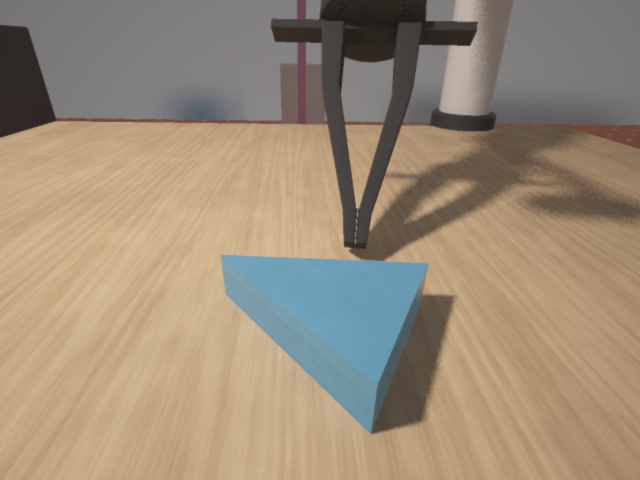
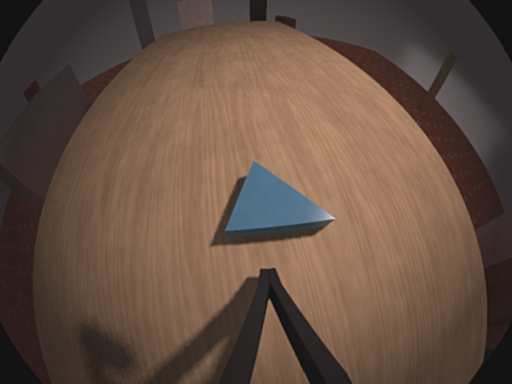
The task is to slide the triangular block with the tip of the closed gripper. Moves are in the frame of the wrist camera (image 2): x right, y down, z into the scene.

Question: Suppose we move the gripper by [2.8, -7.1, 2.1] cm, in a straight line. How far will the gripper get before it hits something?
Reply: About 3.4 cm
